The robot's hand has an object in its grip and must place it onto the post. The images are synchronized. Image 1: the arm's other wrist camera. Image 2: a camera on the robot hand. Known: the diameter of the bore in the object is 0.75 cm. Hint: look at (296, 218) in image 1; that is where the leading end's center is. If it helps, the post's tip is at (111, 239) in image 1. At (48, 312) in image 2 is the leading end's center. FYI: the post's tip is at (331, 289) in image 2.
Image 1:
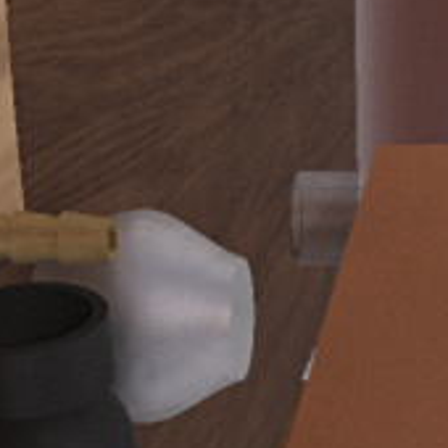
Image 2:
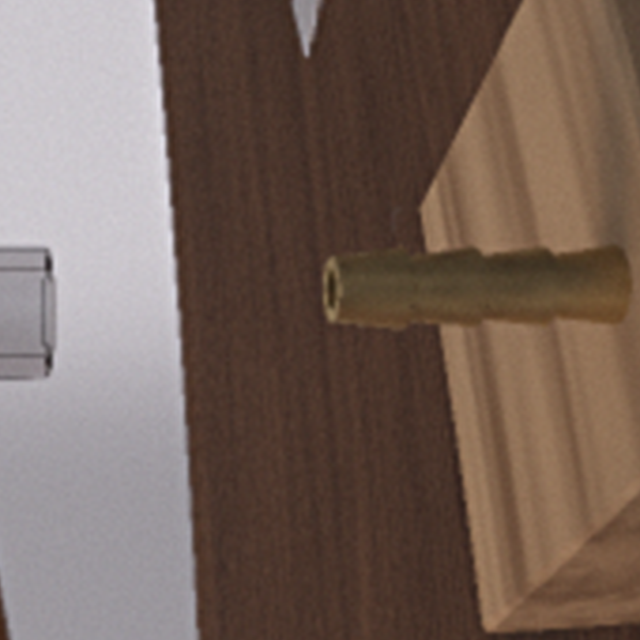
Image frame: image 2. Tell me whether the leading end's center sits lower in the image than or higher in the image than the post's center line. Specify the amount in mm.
2 mm lower

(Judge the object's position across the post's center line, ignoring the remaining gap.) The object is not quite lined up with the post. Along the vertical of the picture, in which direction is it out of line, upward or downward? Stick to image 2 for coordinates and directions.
Downward

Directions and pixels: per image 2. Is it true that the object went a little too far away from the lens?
Yes

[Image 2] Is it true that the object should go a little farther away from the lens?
No
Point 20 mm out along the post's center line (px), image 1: (266, 242)
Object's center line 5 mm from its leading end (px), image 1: (337, 218)
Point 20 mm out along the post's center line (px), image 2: (98, 291)
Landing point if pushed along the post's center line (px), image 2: (323, 310)
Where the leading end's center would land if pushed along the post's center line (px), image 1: (108, 216)
